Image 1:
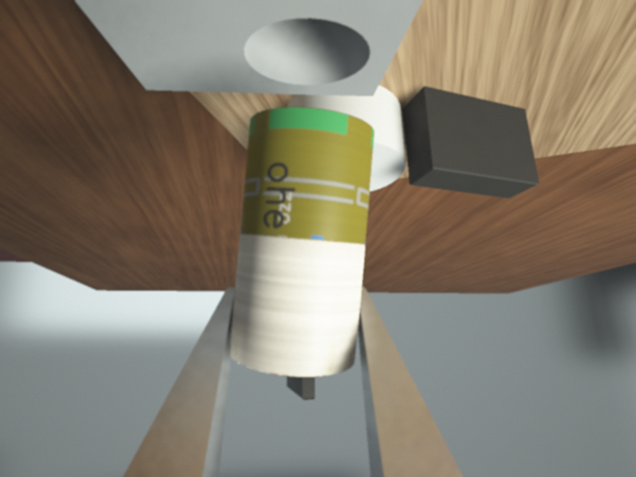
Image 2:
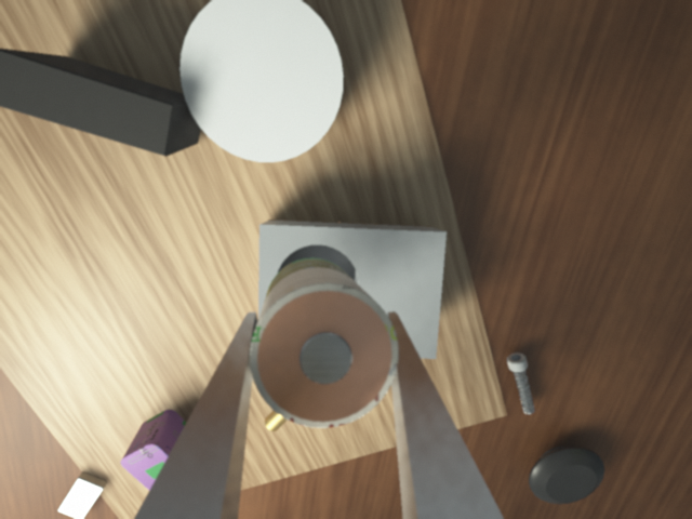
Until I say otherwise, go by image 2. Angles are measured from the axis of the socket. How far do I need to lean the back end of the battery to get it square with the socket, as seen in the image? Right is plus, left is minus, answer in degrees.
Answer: -5°
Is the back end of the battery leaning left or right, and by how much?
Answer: Right, 5°
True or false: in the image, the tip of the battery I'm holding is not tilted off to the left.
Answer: False
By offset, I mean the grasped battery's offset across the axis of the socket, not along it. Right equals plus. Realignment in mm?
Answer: 1.4 mm
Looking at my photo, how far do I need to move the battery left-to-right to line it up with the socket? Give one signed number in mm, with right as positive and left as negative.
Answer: +1.4 mm
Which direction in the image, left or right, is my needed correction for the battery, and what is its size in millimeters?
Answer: Right, 1.4 mm
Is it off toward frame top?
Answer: No
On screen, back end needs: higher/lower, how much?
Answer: Lower, 3°
